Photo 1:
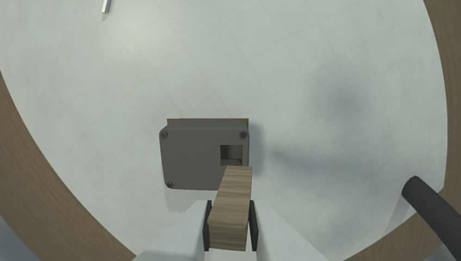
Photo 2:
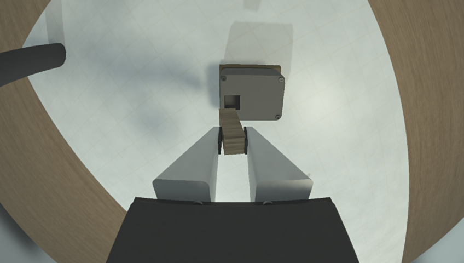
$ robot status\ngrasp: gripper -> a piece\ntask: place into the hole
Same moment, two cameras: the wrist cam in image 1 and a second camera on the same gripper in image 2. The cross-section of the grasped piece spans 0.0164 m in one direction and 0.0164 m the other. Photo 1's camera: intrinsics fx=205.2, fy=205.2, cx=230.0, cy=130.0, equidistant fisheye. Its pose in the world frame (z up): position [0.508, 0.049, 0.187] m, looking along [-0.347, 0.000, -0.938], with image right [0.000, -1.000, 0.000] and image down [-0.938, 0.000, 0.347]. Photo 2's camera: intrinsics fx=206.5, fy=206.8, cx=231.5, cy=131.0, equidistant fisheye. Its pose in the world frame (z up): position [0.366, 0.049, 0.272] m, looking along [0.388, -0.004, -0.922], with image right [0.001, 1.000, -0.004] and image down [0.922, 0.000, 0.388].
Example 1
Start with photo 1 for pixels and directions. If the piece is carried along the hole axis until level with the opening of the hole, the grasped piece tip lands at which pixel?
(237, 155)

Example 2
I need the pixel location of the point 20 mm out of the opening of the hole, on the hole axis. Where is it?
(231, 165)

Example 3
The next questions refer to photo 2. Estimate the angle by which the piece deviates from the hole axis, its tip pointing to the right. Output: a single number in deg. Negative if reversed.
-7.5

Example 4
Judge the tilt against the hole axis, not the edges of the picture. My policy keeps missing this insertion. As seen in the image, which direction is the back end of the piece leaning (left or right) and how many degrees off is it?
Right, 7.5 degrees

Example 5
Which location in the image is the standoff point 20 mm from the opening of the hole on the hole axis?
(232, 109)

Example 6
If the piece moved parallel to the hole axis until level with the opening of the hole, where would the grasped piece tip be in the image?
(227, 102)

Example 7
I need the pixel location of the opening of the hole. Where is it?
(232, 102)

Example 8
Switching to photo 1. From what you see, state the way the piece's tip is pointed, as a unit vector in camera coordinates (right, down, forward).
[0.13, -0.25, 0.96]

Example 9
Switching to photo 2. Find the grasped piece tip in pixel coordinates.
(226, 115)

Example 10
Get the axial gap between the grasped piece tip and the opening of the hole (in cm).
3.7

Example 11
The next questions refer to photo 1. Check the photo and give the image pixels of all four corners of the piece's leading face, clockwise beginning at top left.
(228, 166), (250, 167), (250, 186), (228, 185)

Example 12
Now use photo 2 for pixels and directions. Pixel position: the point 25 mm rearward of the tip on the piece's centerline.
(229, 126)

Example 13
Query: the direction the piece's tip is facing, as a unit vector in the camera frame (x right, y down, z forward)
[-0.13, -0.47, 0.87]

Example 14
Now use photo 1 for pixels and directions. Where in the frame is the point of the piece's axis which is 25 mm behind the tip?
(235, 196)

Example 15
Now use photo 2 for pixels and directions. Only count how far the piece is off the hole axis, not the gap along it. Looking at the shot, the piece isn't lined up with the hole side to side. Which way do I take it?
Right

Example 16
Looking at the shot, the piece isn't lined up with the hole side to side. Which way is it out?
Left

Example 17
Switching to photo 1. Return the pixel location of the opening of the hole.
(231, 155)

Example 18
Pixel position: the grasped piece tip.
(239, 176)

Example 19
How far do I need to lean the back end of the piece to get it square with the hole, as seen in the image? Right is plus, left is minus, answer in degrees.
7.5°

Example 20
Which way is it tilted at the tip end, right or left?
right
